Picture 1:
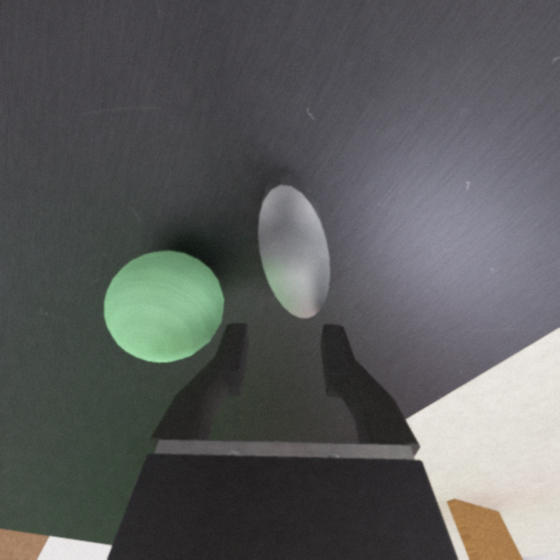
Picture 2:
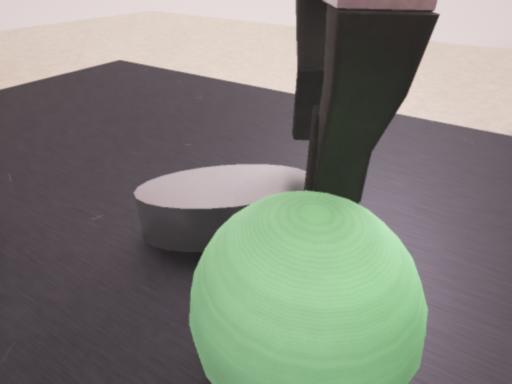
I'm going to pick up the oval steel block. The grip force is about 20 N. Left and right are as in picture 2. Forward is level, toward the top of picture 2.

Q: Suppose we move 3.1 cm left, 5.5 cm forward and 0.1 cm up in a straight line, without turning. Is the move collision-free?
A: Yes.
